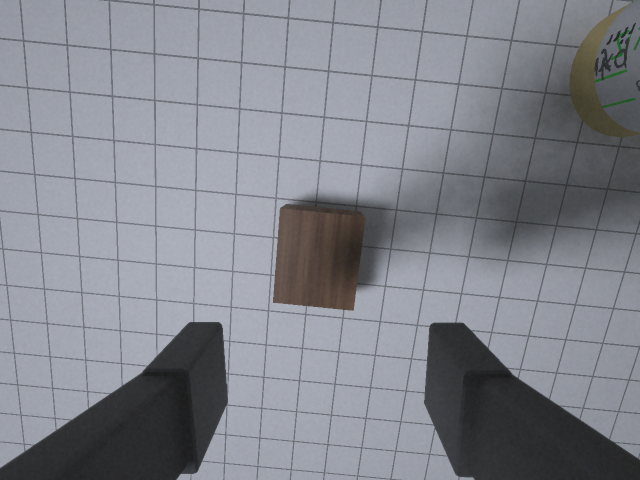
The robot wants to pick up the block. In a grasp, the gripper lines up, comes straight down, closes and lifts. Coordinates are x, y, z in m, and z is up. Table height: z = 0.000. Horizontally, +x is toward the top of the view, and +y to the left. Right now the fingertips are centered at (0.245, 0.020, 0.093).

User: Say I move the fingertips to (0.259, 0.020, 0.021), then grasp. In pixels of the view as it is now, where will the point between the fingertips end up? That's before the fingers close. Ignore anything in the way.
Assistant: (324, 255)

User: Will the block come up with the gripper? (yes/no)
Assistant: yes
